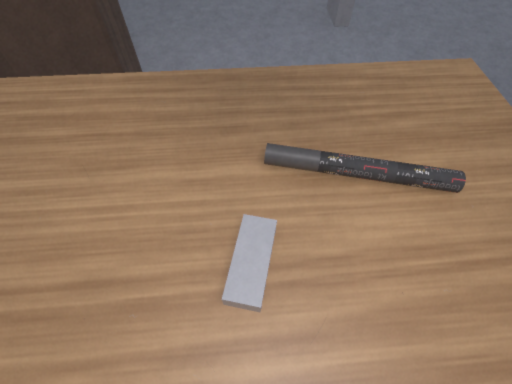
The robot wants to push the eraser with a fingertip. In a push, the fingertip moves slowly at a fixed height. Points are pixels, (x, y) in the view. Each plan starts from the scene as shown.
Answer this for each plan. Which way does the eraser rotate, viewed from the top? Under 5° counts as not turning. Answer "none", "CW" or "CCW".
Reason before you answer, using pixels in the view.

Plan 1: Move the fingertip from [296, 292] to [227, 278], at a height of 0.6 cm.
Center of mass: [251, 260]
Looking along the push, its line passes 1.4 cm left of the center of mass.
Pushing on the left turns it clockwise.
Answer: CW

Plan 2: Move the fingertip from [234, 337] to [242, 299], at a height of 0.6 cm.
Center of mass: [251, 260]
The line of the push goes through the center of mass.
That leaves almost no lever to turn it.
Answer: none
